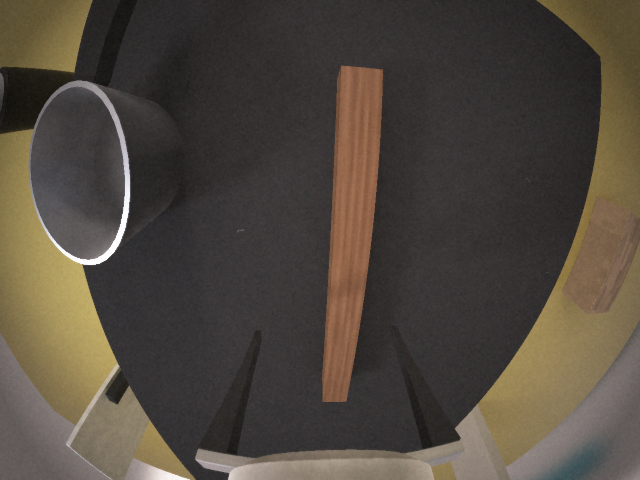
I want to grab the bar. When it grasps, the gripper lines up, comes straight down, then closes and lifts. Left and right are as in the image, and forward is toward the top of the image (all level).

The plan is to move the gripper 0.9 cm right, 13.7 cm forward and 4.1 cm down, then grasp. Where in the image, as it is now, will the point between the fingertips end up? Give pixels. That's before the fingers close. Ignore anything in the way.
(341, 90)

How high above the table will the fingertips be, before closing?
1.4 cm

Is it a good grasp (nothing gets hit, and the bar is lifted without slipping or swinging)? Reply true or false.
true

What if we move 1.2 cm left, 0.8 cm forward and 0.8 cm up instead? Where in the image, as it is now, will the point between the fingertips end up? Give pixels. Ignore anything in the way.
(304, 332)

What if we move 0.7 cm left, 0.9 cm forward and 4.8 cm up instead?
(312, 392)
